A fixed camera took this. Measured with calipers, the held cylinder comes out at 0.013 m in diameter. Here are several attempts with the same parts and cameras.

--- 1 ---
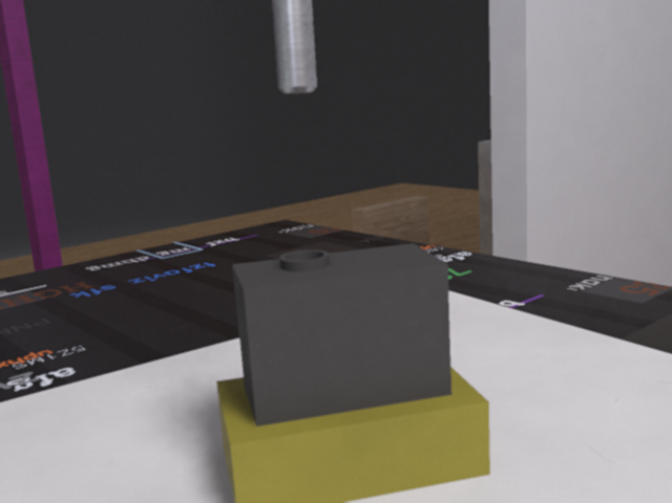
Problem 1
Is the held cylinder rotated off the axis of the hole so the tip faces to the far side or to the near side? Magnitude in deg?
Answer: 4 degrees to the near side
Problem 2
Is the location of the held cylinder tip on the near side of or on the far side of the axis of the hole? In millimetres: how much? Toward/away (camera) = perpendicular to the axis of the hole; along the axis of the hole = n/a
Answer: 0 mm
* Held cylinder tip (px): (297, 92)
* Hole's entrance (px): (304, 255)
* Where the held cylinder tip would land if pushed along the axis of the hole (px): (309, 255)
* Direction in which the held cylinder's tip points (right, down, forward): [0.06, 0.99, 0.15]

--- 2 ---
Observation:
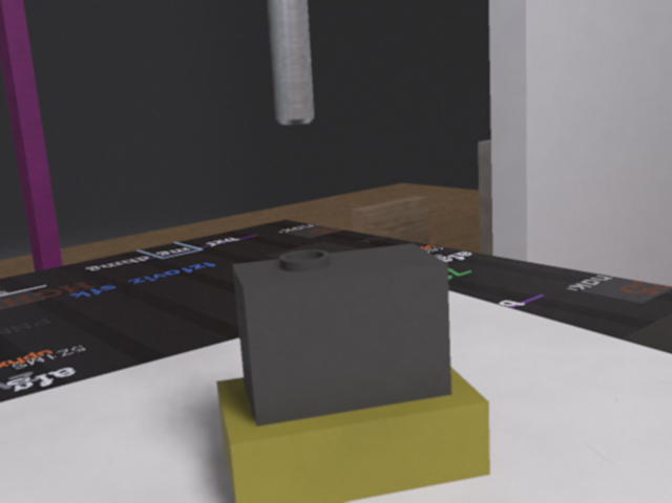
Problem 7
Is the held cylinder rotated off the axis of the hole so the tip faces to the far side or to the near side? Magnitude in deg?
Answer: 0 degrees
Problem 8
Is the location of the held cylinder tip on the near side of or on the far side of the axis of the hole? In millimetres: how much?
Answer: 0 mm
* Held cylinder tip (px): (295, 123)
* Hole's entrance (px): (304, 255)
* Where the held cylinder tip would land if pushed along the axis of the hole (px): (305, 255)
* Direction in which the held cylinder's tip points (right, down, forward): [0.05, 0.97, 0.22]

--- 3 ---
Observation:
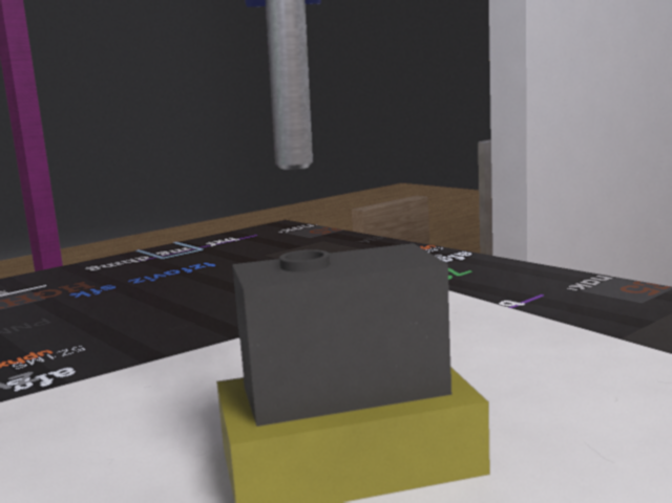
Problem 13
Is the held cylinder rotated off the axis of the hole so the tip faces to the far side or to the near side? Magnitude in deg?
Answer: 0 degrees
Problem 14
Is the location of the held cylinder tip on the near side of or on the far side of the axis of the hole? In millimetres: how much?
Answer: 5 mm to the far side
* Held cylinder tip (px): (294, 167)
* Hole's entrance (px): (304, 255)
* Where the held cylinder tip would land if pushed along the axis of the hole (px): (300, 253)
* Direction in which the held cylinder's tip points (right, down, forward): [0.04, 0.97, 0.23]

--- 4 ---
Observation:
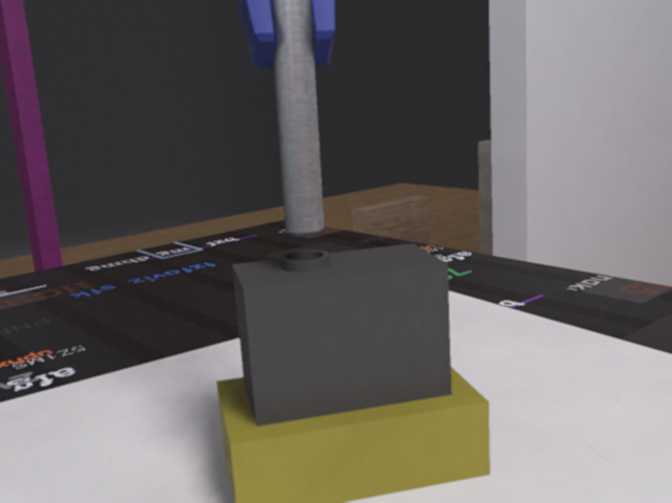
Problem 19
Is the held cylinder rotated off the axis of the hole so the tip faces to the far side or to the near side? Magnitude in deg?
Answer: 1 degree to the near side
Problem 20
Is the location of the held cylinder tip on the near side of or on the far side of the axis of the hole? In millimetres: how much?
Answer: 8 mm to the near side
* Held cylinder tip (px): (305, 233)
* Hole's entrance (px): (304, 255)
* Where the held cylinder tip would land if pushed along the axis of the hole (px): (307, 261)
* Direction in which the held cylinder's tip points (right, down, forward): [0.05, 0.98, 0.21]

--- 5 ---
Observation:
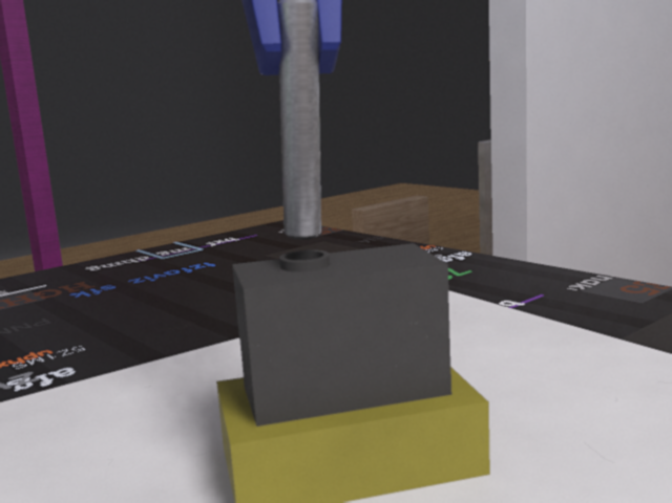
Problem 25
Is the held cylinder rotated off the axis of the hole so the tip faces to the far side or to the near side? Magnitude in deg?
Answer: 3 degrees to the far side
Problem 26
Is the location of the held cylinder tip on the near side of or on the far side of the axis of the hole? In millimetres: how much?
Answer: 0 mm
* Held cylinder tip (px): (302, 236)
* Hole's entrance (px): (304, 255)
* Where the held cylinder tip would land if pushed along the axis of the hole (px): (304, 255)
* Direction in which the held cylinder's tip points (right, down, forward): [0.01, 0.96, 0.28]

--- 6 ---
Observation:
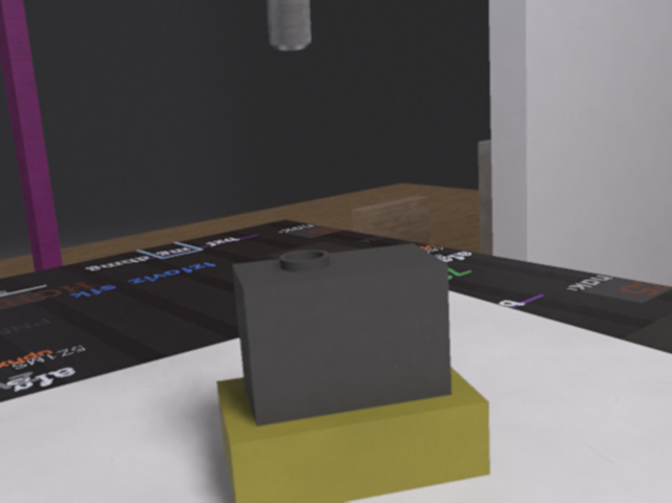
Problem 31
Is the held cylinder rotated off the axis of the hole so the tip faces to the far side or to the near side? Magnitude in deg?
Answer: 12 degrees to the far side
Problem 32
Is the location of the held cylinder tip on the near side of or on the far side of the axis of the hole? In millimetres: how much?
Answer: 14 mm to the near side
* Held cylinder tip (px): (290, 47)
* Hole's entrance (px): (304, 255)
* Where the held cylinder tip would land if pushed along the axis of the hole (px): (306, 265)
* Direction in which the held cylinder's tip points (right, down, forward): [0.03, 0.90, 0.43]

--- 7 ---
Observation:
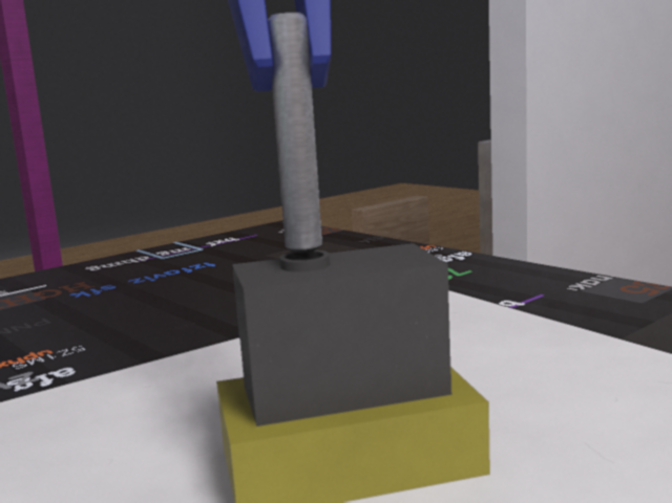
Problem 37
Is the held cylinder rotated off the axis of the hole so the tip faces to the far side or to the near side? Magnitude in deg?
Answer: 0 degrees
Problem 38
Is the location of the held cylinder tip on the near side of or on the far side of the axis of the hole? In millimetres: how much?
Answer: 0 mm
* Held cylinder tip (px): (303, 249)
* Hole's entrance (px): (304, 255)
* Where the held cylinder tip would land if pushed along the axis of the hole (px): (304, 255)
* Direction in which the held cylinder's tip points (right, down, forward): [0.06, 0.97, 0.23]
